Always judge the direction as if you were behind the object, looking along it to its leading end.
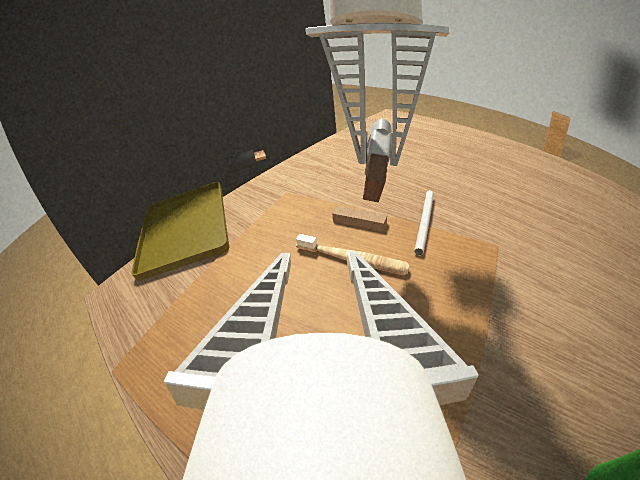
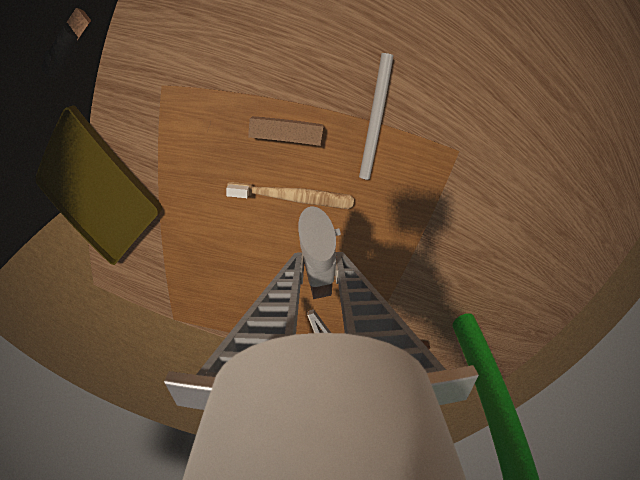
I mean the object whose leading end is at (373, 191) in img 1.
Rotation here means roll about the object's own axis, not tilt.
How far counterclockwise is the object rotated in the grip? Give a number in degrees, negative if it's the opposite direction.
11
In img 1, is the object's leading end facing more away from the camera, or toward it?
toward
